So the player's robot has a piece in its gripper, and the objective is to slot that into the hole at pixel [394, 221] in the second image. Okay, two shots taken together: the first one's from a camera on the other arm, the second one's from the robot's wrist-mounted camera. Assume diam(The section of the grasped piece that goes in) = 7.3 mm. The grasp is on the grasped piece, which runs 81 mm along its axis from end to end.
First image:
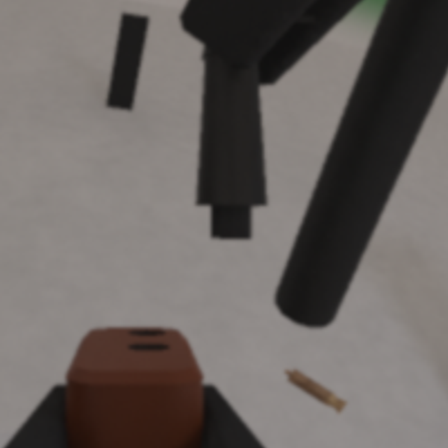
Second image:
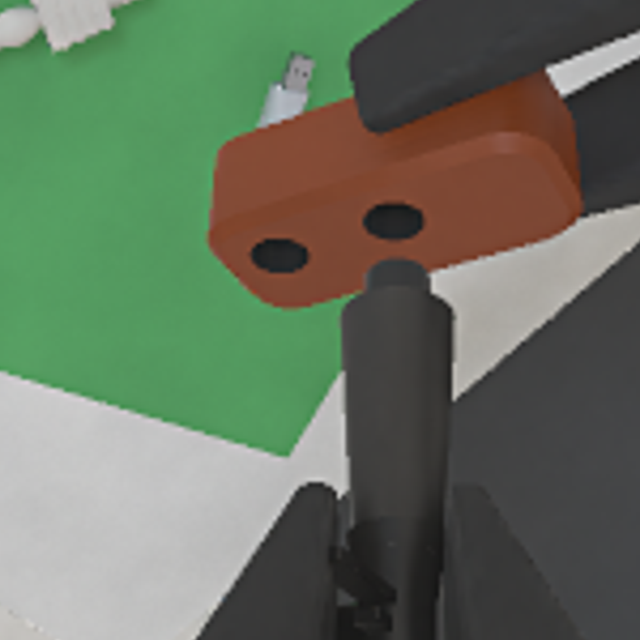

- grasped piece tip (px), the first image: (231, 238)
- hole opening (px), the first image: (148, 347)
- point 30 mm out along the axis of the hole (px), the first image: (149, 184)
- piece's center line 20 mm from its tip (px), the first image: (231, 124)
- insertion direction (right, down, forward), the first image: [0.00, 0.99, 0.15]
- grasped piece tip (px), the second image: (397, 276)
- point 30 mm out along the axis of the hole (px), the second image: (394, 423)
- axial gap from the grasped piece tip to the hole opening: 20.3 mm
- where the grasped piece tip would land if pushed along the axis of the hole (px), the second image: (397, 140)
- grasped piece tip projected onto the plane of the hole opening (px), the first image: (229, 354)

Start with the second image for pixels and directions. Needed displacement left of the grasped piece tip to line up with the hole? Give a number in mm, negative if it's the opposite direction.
0.4

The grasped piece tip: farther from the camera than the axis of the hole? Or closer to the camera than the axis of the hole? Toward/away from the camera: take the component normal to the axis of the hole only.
closer

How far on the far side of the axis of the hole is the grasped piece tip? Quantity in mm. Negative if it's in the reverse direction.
-15.9
